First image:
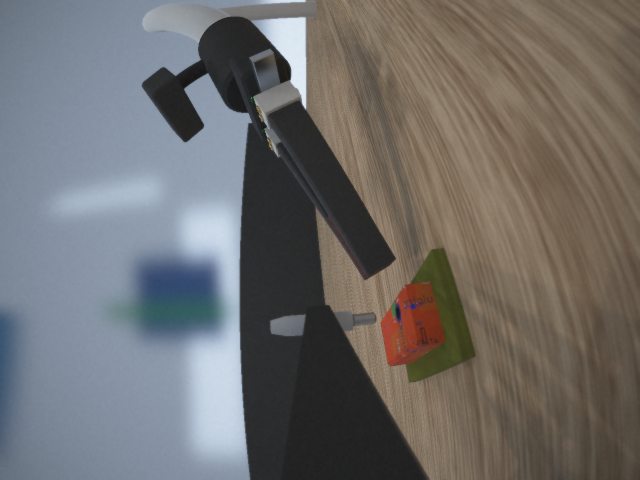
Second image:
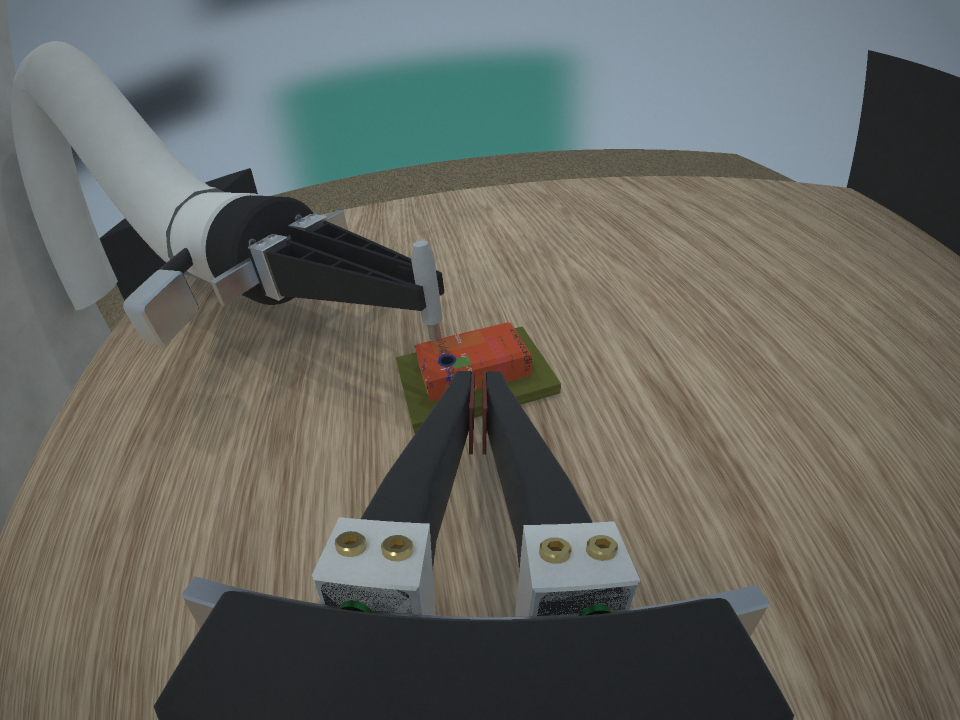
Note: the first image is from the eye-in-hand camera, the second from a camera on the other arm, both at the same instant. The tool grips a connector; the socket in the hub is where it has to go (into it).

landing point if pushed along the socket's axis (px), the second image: [439, 359]
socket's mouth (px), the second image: [447, 360]
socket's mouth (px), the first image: [398, 313]
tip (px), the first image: [375, 317]

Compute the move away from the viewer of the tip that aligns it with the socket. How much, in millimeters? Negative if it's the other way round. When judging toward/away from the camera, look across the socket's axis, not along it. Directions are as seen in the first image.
4

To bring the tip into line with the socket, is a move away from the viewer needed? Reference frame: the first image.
yes
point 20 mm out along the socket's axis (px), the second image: [441, 325]
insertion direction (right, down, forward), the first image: [1.00, -0.07, 0.06]
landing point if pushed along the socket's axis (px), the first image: [400, 314]
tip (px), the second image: [435, 339]
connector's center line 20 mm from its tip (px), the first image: [331, 322]
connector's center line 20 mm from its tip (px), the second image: [429, 301]
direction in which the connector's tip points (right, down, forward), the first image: [1.00, -0.07, 0.06]
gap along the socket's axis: 12 mm
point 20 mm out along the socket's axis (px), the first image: [357, 318]
